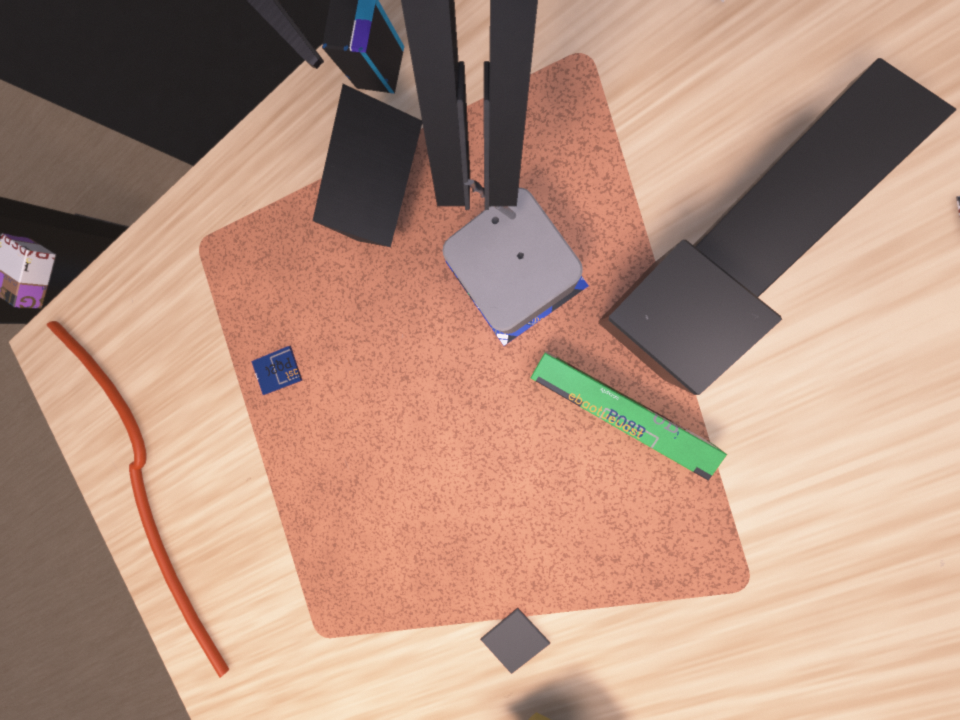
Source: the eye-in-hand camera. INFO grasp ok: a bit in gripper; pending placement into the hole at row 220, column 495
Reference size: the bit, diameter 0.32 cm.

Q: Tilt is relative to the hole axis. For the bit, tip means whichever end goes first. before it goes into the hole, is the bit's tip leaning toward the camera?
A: no

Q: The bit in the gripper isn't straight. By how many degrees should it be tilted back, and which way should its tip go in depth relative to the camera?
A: 8°, tip toward the camera

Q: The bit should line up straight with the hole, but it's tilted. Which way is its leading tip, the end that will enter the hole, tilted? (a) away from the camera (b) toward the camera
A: a

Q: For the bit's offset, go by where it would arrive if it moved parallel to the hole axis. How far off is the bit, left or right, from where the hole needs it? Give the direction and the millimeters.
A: 8 mm right

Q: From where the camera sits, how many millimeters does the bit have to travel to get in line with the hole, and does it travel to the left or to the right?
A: 8 mm, to the left

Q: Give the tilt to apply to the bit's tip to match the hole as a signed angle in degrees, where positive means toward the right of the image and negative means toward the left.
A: -11°

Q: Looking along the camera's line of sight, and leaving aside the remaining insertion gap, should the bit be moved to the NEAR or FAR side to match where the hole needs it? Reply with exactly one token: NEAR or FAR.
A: FAR
